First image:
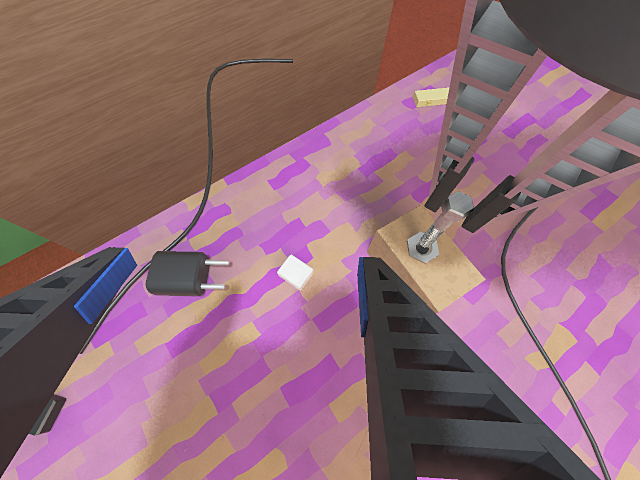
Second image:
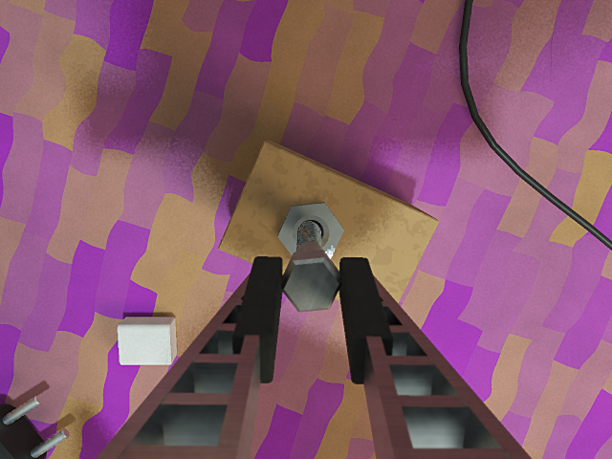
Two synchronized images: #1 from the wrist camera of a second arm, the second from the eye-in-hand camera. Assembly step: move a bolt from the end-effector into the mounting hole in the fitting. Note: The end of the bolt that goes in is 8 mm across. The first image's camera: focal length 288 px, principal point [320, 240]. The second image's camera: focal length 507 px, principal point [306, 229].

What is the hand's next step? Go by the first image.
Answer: Shift the bolt 1.5 mm down in the image. Then guide it straight in.
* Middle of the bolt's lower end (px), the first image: [425, 242]
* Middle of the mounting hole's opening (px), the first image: [423, 246]
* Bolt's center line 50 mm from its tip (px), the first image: [457, 206]
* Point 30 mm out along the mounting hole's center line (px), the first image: [440, 227]
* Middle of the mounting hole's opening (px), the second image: [311, 233]
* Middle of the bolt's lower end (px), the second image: [308, 232]
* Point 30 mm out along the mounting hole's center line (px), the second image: [314, 253]
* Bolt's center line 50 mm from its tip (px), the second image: [311, 280]
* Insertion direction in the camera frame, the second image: [-0.02, -0.18, 0.98]
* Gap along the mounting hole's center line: 4.7 mm
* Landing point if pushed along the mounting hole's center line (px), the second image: [308, 229]
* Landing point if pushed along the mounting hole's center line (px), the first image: [422, 244]
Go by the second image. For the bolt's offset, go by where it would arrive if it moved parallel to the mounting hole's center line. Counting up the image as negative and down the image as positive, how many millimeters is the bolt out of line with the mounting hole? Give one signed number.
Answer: -1.2 mm
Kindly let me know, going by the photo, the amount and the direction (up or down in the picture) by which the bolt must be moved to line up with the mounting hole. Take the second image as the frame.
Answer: Down, 1.2 mm
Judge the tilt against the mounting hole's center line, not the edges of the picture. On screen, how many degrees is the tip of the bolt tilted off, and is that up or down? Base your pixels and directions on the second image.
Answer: 2°, up
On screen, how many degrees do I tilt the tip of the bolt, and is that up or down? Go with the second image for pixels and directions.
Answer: 2°, down
